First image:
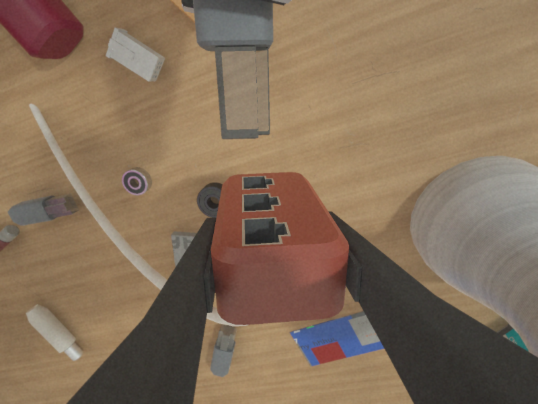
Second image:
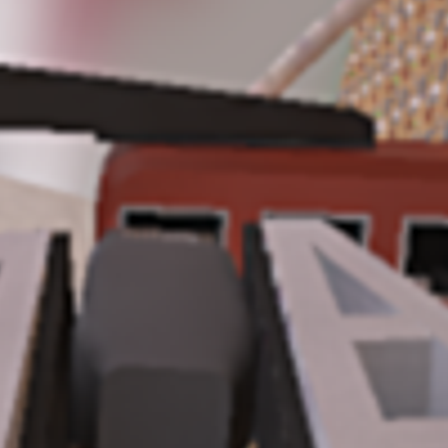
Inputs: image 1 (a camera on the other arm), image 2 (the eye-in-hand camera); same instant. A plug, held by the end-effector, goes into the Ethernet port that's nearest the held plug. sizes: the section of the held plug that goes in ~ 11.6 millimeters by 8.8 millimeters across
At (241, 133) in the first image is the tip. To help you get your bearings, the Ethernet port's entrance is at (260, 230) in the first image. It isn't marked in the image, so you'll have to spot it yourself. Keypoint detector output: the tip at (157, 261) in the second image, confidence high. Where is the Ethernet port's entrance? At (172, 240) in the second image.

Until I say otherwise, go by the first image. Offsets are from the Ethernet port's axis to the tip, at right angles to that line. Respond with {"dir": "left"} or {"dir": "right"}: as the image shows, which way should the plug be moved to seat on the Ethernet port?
{"dir": "right"}
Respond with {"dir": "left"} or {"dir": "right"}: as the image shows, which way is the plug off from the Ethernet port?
{"dir": "left"}
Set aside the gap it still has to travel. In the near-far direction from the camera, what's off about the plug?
It's too near the camera.
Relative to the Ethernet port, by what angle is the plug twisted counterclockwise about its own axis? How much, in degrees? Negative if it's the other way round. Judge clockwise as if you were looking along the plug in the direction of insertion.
-2.0
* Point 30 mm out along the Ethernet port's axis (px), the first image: (255, 92)
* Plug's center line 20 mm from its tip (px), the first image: (235, 15)
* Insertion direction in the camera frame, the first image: [0.02, 0.93, 0.37]
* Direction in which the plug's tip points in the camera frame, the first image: [0.02, 0.93, 0.37]
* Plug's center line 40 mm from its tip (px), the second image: (162, 397)
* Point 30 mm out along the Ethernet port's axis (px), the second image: (179, 311)
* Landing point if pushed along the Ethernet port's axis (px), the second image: (155, 215)
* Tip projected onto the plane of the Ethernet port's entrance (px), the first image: (246, 235)
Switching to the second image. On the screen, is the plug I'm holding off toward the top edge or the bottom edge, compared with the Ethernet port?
top
